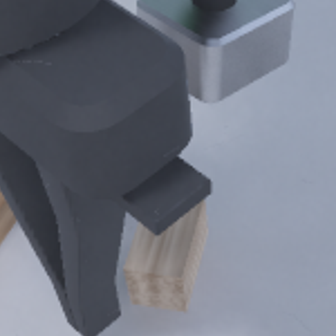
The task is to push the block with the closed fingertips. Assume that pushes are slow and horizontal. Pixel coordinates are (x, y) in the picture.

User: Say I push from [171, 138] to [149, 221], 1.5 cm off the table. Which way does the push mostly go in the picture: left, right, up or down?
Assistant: down

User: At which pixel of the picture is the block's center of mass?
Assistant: [168, 249]

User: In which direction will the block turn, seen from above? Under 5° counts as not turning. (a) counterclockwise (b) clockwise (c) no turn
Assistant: a
